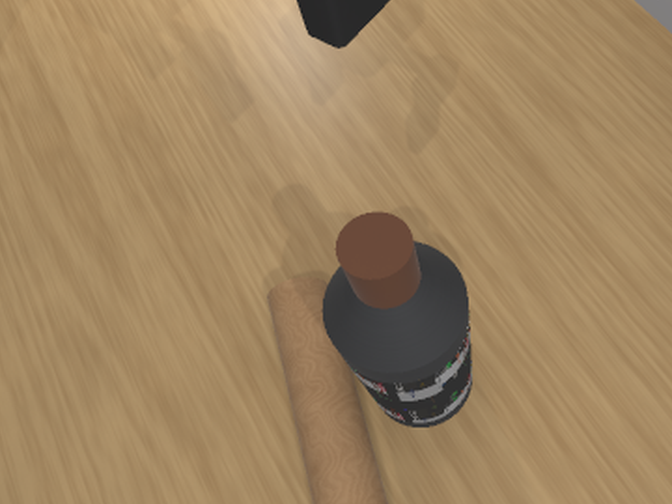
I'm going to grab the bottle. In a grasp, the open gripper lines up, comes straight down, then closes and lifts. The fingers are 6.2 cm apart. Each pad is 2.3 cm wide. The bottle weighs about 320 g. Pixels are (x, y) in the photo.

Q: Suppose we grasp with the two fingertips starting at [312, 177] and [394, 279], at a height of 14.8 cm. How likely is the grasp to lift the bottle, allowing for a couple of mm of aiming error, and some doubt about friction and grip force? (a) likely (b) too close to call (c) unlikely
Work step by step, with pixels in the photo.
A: Way in: a finger hits the bottle at [361, 269].
Answer: c
